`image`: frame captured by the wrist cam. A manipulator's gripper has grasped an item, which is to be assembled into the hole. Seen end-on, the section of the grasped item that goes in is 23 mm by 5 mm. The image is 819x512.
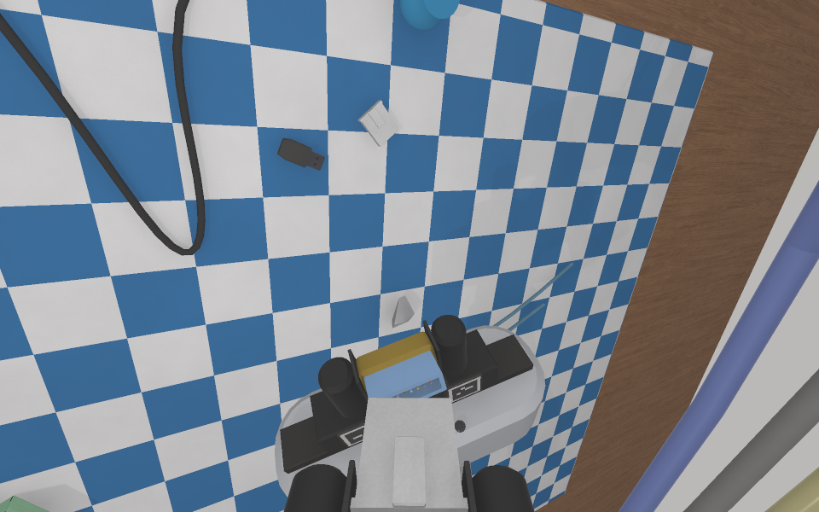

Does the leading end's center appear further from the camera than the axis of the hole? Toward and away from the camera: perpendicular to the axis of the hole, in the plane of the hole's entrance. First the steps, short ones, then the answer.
Leading end at (409, 403), hole at (409, 396)
Gap along the axis ≈ 17.5 mm
Pushed straight in, it lands at (395, 362)
Its miss has a component of 36.6 px nearer to the camera
Scale that way ≈ 2.2 px/mm
Offset = 36.6 / 2.2 = 16.6 mm
So: No
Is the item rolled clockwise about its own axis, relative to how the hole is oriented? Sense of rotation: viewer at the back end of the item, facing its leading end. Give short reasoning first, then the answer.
Across its leading end, its midline runs from (368, 403) to (450, 403)
Matched to the hole, that would run from (370, 410) to (449, 396)
So it's rolled about 15° clockwise
So: Yes
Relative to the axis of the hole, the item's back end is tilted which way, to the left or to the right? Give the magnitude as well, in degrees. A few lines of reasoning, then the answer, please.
Leading end at (409, 403)
20 mm back along its center line: (409, 475)
If it were straight, that would be at (433, 468)
The difference has a component of 24.7 px to the left
At about 4.39 px/mm, that's 24.7 / 4.39 = 5.6 mm
Its back end leans asin(5.6 / 20) = 16° that way, so its leading end points to the right
So: 16° left
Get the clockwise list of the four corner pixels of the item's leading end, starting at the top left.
(368, 396), (451, 397), (450, 409), (369, 409)
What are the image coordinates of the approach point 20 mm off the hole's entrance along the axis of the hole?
(427, 446)
